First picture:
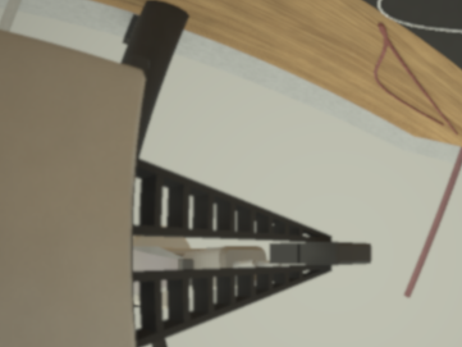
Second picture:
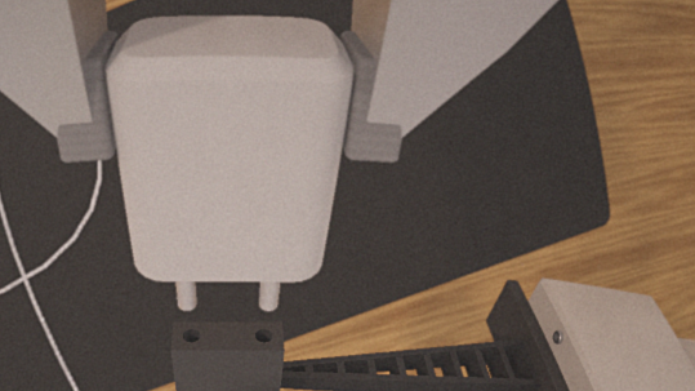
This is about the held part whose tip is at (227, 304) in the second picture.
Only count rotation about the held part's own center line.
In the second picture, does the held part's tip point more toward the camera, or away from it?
Away
